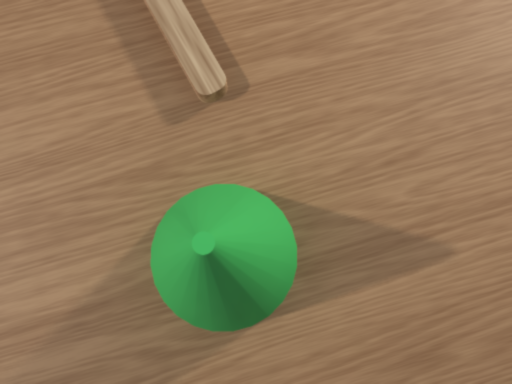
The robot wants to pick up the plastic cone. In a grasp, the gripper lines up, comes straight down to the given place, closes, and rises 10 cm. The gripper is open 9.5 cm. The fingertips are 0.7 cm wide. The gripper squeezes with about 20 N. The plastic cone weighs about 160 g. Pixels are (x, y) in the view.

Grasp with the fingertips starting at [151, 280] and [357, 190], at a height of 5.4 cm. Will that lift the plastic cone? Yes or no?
Yes
